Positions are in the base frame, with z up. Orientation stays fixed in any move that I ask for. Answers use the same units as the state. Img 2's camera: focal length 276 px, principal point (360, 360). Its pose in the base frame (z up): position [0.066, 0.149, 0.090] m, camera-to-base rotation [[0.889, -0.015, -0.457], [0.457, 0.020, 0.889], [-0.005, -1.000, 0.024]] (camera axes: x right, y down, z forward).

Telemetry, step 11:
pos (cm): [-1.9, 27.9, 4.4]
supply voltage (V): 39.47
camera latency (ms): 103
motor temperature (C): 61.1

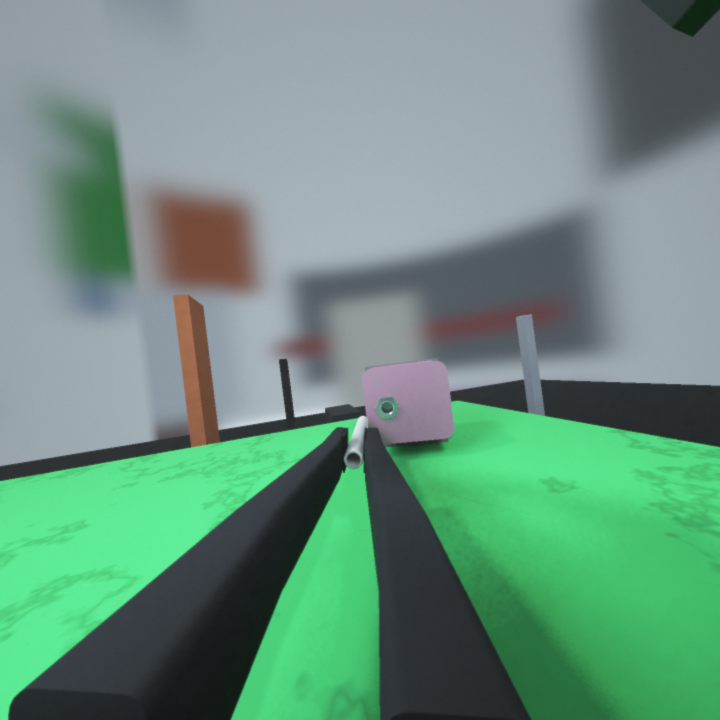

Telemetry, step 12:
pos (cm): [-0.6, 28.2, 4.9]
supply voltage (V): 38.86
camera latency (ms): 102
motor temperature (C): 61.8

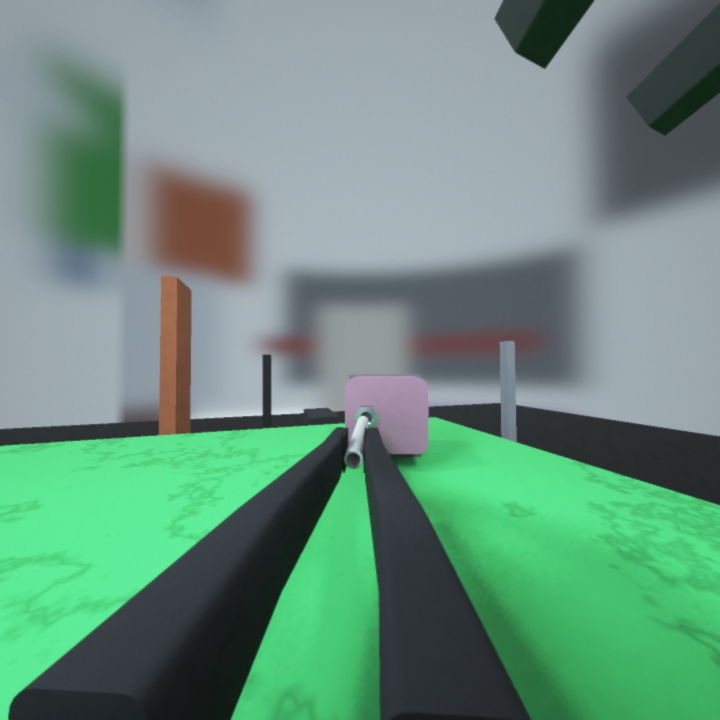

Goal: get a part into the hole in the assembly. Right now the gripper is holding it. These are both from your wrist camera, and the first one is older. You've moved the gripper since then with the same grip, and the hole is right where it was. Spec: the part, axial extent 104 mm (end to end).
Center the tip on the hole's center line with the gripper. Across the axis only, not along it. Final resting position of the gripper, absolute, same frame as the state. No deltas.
[-0.4, 28.3, 5.1]
